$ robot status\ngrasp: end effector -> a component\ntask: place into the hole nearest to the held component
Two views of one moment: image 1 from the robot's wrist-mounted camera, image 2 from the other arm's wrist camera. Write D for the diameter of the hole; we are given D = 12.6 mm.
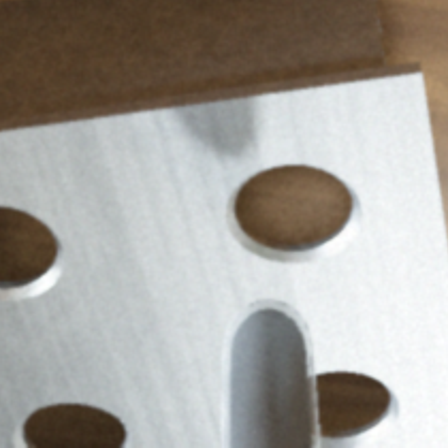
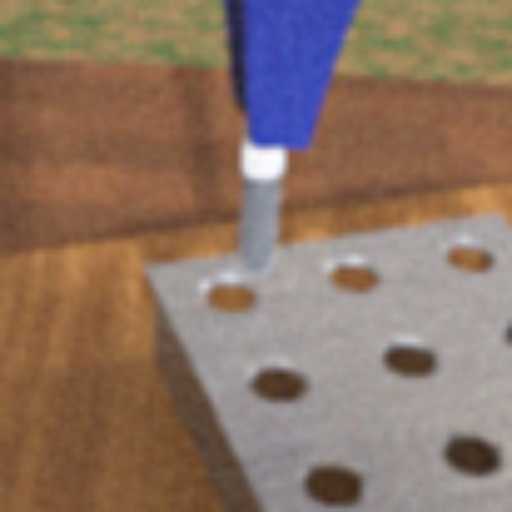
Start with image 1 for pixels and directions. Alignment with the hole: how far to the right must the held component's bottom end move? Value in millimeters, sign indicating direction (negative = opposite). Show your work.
Tip at (267, 310), hole at (293, 215)
Gap along the axis ≈ 8.0 mm
Pushed straight in, it lands at (267, 248)
Its miss has a component of 26.2 px to the left
Scale that way ≈ 9.53 px/mm
Offset = 26.2 / 9.53 = 2.7 mm
Answer: 2.7

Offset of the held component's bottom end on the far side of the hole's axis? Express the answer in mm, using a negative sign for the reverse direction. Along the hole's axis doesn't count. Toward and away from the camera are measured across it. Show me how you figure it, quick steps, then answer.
Image 1: tip at (267, 310), hole at (293, 215)
Image 2: tip at (255, 273), hole at (230, 294)
Let g be the gap along the axis, d the offset away from image 1's camera, and s the offset to the right in image 1
s ≈ -2.7 mm
In image 1 it looks 9.0 mm out along the axis: 0.72 g + 0.69 d + 0.01 s = 9.0
In image 2 it looks 5.3 mm across the axis (right is positive): 0.97 d - 0.23 s = 5.3
Solving: g = 7.9 mm, d = 4.8 mm
Answer: 4.8

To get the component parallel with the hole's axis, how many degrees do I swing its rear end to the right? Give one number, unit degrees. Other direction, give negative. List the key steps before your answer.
Tip at (267, 310)
10 mm back along its center line: (269, 400)
If it were straight, that would be at (267, 401)
The difference has a component of 2.6 px to the right
At about 10.87 px/mm, that's 2.6 / 10.87 = 0.2 mm
Its rear end leans asin(0.2 / 10) = 1° that way, so its tip points to the left
Answer: -1

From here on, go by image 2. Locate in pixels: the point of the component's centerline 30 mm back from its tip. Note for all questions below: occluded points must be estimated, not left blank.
(262, 161)

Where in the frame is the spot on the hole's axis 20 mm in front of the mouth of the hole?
(236, 224)

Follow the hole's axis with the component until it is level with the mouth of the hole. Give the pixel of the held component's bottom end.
(252, 300)

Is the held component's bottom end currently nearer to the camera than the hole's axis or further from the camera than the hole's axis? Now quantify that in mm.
nearer, 1.5 mm
